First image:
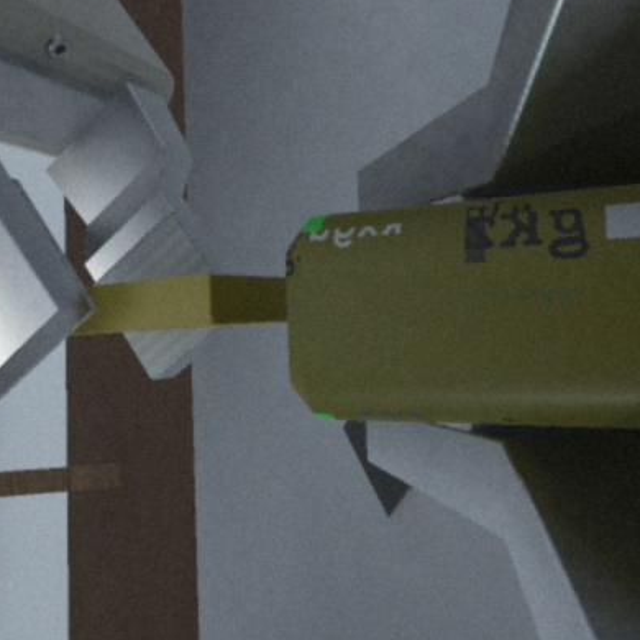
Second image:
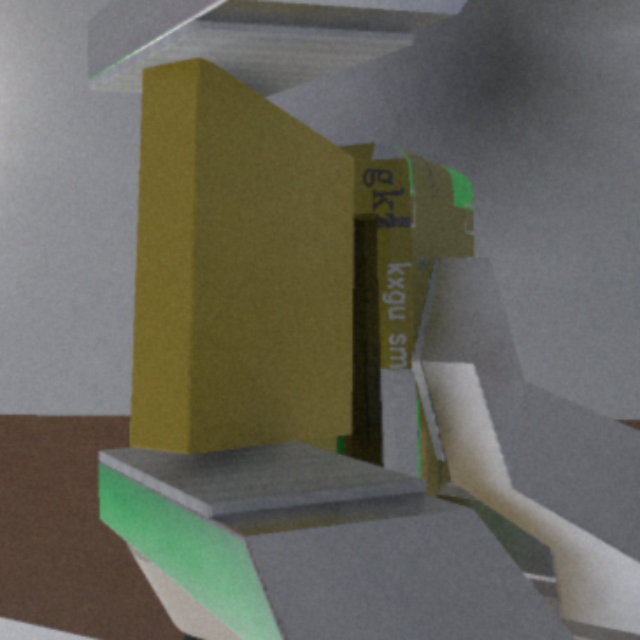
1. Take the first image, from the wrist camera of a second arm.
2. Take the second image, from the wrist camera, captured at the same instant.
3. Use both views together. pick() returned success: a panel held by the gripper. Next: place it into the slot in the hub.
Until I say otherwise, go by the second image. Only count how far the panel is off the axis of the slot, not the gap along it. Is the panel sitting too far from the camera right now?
No

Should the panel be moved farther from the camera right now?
Yes

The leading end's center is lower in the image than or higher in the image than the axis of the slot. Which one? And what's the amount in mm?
7.3 mm higher

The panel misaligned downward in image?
No

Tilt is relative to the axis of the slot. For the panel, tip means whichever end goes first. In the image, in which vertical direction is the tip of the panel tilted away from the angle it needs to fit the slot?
Down
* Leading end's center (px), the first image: (290, 299)
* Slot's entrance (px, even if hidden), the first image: (370, 298)
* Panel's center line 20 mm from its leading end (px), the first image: (178, 308)
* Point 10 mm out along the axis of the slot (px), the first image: (296, 301)
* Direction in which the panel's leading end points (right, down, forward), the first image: [0.83, -0.06, -0.55]
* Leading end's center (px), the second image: (329, 293)
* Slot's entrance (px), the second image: (356, 339)
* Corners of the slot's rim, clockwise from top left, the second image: (329, 215), (375, 212), (383, 468), (336, 462)
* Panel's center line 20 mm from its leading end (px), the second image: (273, 279)
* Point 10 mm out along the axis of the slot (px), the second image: (336, 345)
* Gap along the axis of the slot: 14.0 mm
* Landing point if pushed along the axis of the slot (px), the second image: (358, 290)
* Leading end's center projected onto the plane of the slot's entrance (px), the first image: (387, 295)
